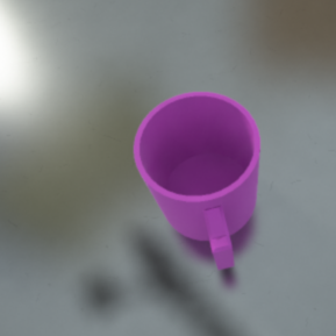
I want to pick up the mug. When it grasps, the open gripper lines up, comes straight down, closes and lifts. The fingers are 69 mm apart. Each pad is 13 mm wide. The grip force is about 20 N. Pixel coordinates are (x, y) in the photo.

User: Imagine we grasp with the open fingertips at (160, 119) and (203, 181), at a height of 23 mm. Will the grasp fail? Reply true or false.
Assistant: false
